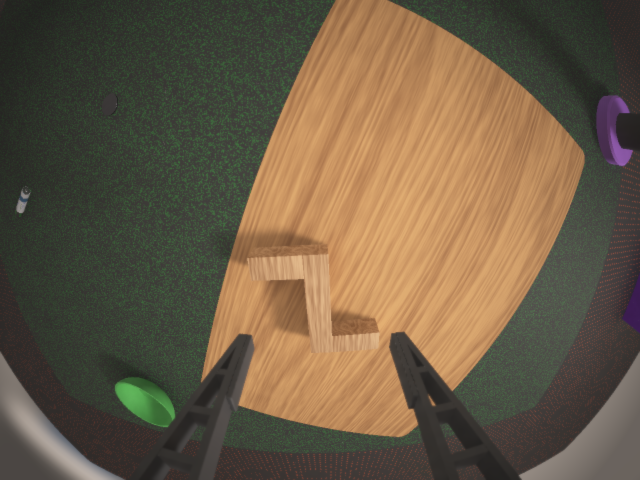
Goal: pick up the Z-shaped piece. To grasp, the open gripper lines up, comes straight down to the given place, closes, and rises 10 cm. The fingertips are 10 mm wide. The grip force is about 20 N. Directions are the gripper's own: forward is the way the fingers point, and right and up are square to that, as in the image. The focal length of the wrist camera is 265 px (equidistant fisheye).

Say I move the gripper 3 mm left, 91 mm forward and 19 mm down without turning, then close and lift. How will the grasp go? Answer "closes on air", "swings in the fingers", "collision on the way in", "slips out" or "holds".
holds

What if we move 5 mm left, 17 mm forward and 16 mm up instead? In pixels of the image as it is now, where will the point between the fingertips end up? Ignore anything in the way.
(312, 297)

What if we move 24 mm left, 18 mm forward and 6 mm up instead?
(278, 312)
